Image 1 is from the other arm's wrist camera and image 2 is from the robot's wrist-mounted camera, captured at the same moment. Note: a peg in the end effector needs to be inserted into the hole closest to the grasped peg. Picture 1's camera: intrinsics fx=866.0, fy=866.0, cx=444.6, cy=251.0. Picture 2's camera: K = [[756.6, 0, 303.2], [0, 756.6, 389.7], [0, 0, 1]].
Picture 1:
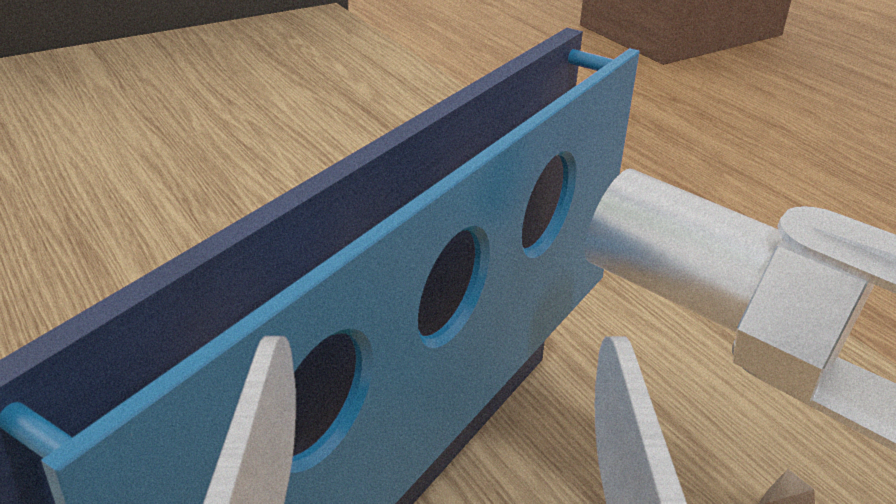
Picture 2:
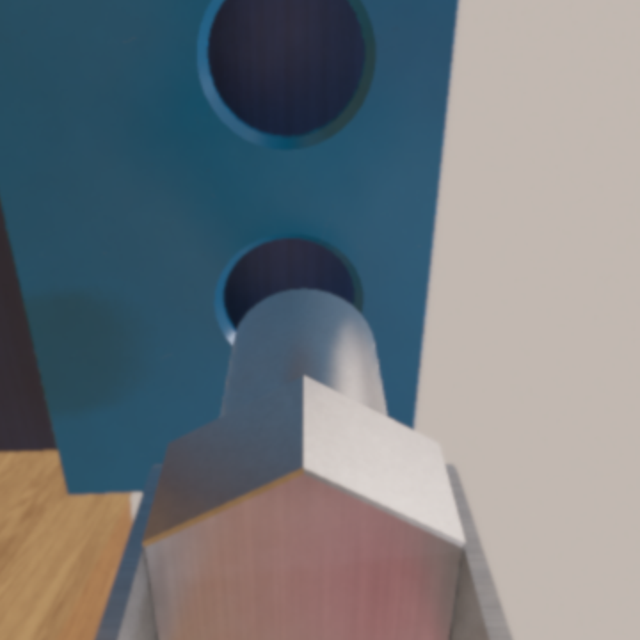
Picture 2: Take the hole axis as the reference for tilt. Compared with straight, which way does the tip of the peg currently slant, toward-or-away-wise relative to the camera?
Away from the camera
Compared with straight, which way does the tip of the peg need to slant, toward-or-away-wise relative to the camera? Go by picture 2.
Toward the camera
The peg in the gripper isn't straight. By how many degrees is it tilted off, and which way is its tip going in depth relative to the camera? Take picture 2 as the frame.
3°, tip away from the camera
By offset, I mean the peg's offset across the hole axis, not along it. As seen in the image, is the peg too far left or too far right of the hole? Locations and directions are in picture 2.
Too far right
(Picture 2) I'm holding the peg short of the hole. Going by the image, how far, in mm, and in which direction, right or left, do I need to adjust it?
2 mm, left
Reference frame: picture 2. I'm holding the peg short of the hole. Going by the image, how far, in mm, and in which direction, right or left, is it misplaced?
2 mm, right
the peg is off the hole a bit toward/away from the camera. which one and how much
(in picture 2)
away, 2 mm
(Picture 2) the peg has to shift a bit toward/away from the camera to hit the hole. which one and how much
toward, 2 mm
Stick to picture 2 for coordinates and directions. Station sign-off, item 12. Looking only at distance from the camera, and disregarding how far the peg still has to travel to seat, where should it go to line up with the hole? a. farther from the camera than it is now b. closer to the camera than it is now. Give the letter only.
b
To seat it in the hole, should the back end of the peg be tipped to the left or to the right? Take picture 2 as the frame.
right
